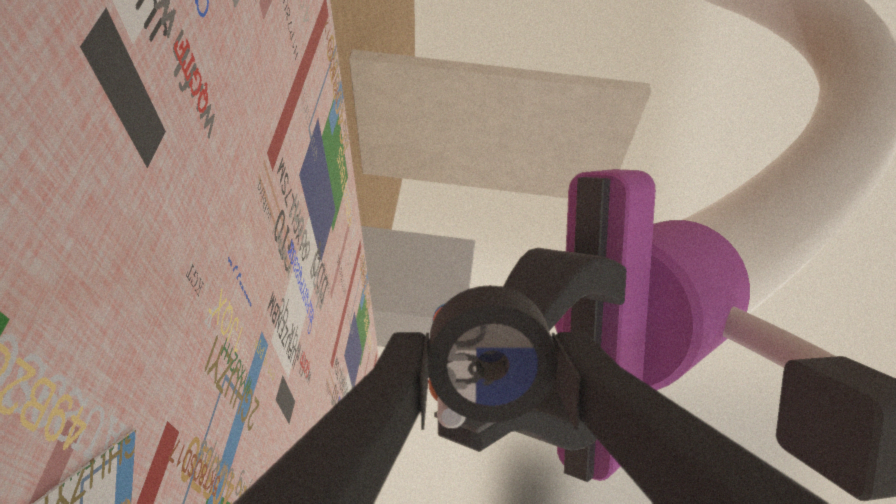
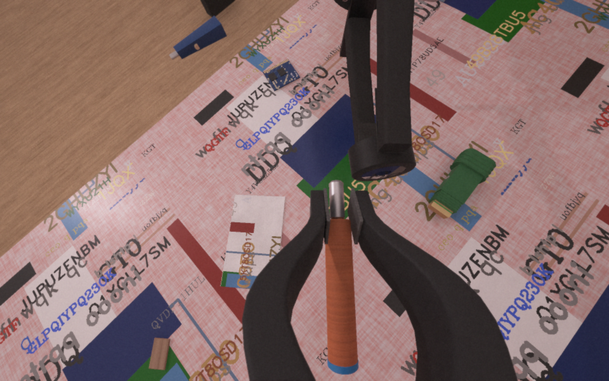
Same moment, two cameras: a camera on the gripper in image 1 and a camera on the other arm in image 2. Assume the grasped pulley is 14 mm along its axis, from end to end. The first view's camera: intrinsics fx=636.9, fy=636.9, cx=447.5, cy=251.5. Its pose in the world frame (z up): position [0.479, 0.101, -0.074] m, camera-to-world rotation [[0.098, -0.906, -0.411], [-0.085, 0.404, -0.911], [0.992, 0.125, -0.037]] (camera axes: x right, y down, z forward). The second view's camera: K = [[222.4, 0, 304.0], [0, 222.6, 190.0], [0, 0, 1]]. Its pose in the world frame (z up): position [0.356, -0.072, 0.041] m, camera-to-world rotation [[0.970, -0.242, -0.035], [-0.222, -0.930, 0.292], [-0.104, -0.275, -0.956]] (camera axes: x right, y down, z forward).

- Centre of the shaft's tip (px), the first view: (451, 416)
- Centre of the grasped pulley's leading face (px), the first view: (488, 340)
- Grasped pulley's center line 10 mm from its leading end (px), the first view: (491, 357)
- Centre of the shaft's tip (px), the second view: (336, 181)
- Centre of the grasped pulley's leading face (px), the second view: (382, 173)
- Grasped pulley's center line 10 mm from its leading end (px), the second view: (379, 154)
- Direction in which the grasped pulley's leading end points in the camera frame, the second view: [0.11, 0.97, -0.21]
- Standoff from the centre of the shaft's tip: 1.6 mm
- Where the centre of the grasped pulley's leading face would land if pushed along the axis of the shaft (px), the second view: (383, 176)
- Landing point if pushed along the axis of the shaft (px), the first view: (488, 338)
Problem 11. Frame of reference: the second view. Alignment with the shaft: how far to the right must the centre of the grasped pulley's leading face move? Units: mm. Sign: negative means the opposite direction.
-23.8
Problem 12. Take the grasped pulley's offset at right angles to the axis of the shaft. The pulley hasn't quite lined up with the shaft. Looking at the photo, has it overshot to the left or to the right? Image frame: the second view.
It has overshot to the right.
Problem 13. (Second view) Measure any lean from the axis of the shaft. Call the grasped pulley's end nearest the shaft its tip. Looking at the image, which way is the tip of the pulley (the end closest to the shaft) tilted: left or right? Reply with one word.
right
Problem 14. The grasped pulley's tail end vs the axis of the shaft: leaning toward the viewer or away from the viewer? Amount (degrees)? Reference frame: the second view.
2 degrees toward
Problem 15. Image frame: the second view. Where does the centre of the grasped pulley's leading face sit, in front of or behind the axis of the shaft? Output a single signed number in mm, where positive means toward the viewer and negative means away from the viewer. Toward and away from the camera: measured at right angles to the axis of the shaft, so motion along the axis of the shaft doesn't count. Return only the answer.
+3.5
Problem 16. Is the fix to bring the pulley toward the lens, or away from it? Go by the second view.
Away from the lens, 3.5 mm.
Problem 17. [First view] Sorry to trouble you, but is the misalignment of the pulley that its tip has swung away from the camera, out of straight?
No
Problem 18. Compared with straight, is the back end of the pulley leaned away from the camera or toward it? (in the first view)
Away from the camera
